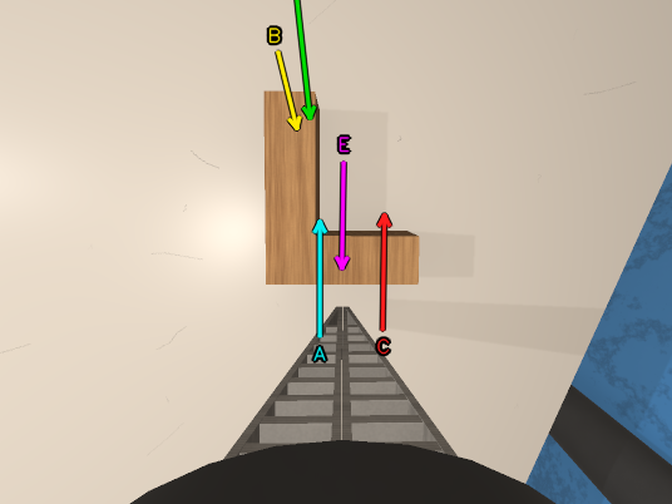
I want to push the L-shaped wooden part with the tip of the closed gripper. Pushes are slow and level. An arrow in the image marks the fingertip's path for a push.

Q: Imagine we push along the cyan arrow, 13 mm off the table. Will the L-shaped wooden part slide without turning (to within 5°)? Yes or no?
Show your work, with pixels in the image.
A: The push goes from [319, 336] to [319, 221].
In the image, it goes mostly up.
The center of mass is at [320, 214].
The push's line passes through the center of mass.
Pushing up, through the center of mass, slides it with almost no turn.
Answer: Yes
